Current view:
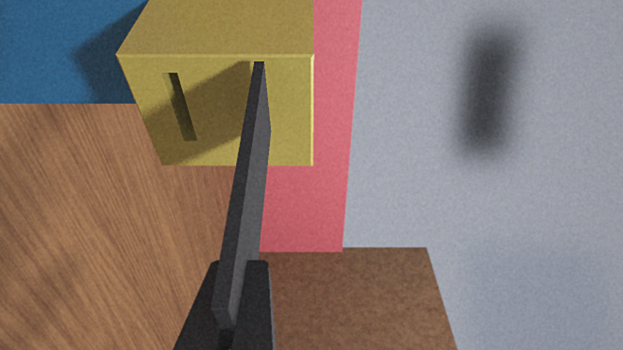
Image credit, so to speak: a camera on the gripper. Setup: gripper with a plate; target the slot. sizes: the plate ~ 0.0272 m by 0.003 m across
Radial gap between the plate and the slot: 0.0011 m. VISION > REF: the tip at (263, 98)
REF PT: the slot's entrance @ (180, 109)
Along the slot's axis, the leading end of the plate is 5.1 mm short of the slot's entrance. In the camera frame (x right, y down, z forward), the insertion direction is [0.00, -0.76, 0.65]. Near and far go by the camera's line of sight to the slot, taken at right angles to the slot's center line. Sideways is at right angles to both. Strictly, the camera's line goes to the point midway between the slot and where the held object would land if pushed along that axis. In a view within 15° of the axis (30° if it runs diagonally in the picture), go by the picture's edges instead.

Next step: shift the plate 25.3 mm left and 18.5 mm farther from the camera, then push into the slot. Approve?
Yes. It's already straight, so go ahead.
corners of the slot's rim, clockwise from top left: (161, 72), (177, 72), (197, 141), (184, 141)
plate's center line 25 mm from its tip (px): (256, 151)
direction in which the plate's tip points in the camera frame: [0.00, -0.76, 0.65]
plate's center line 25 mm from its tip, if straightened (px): (256, 151)
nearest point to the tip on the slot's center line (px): (177, 118)
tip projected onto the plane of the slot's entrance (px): (264, 89)
